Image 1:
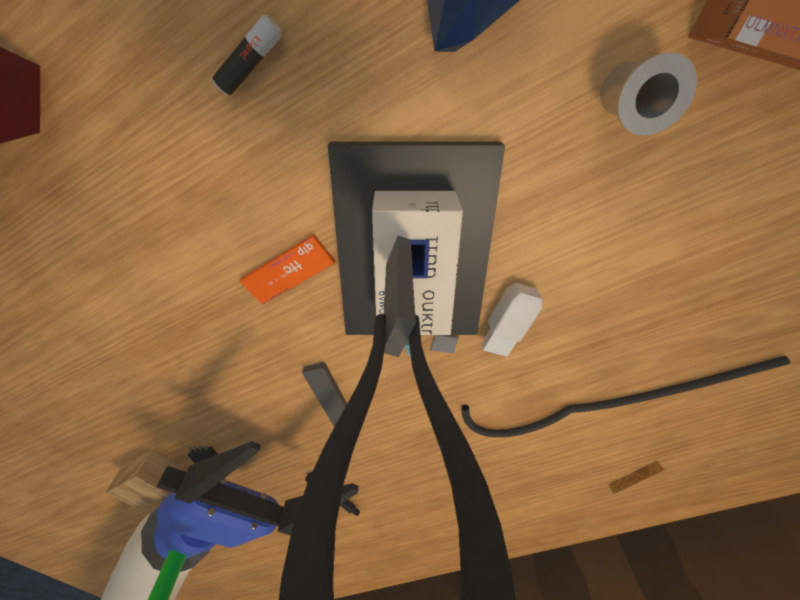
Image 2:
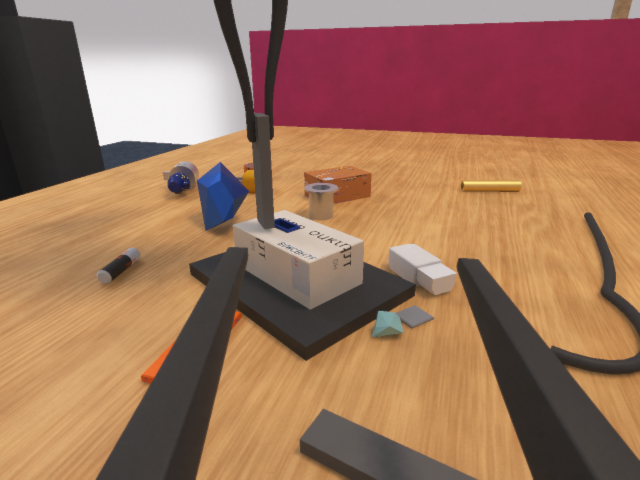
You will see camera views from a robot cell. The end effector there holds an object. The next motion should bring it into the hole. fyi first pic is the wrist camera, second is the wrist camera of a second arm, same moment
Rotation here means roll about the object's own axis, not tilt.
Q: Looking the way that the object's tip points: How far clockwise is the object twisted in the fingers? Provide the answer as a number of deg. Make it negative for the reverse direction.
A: 20
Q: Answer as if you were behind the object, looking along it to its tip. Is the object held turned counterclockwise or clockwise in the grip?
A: clockwise
